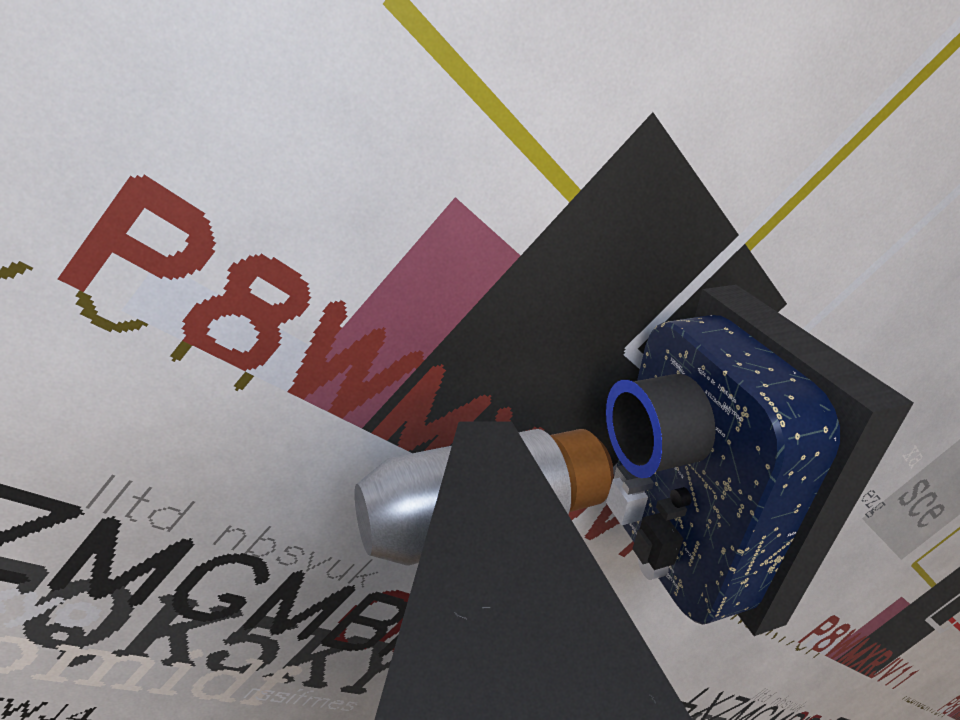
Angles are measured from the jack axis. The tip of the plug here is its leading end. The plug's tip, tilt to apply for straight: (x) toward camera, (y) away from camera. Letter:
x
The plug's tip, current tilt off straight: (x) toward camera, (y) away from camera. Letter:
y
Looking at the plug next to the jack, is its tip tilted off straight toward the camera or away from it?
Its tip is tilted off away from the camera.
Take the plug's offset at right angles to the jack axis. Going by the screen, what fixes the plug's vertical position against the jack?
Bring it higher
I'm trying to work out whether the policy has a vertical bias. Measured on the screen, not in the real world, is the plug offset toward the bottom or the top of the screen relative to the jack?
Bottom
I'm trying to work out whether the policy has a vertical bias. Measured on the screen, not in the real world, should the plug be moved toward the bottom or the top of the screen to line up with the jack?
Top
